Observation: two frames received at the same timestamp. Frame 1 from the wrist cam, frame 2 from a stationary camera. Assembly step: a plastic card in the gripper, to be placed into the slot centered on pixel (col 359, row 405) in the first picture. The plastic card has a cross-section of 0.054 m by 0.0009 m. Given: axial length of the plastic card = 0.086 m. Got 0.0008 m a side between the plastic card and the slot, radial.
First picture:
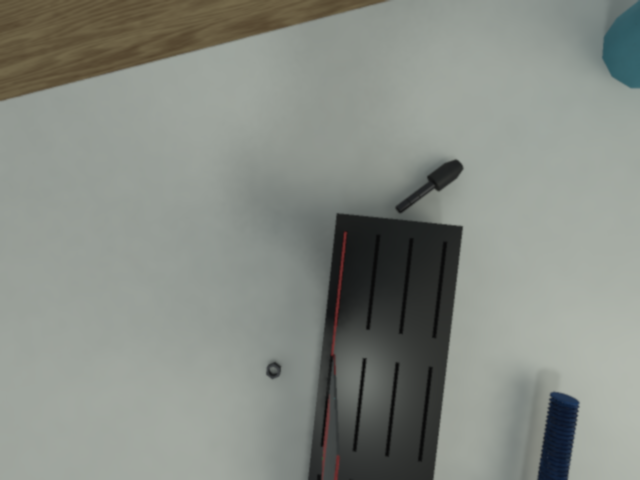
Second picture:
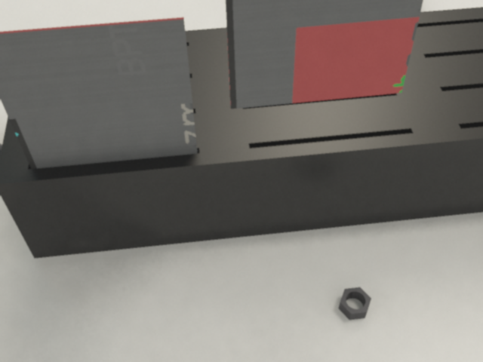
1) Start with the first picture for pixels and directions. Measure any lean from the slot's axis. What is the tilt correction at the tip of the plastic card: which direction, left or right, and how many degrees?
Right, 3°

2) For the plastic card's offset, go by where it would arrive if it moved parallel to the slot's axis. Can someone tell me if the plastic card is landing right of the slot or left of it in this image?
It's landing left of it.

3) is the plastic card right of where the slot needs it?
no

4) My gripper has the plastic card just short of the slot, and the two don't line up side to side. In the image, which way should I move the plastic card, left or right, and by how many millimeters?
Right, 17.0 mm

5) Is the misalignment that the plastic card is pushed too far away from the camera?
No

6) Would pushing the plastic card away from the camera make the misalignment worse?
No

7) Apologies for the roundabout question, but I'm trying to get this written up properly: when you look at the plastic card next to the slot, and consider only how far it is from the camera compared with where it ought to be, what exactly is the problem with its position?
It's too close to the camera
